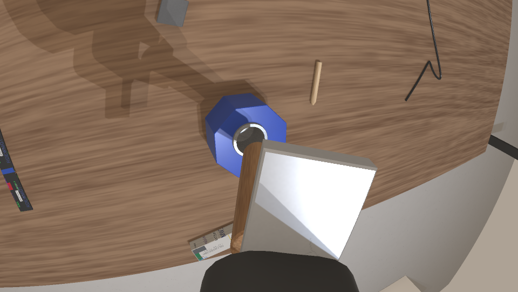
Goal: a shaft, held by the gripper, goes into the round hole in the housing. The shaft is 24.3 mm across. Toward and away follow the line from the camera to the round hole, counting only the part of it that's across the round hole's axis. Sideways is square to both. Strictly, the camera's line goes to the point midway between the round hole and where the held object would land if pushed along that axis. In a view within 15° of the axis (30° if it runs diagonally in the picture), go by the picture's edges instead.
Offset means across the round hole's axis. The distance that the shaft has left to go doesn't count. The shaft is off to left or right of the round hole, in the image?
Left
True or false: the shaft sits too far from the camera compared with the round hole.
False
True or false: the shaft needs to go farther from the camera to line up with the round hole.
True
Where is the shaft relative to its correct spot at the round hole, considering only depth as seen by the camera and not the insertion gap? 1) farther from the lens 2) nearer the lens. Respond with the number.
2
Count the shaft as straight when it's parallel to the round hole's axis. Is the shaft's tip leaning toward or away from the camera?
It's leaning away from the camera.
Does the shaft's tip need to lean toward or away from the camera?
It needs to lean toward the camera.
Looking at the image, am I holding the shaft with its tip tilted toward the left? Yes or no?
No
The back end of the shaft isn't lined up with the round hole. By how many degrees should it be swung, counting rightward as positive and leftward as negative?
+14°
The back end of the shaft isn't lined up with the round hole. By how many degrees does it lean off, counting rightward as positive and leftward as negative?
-14°
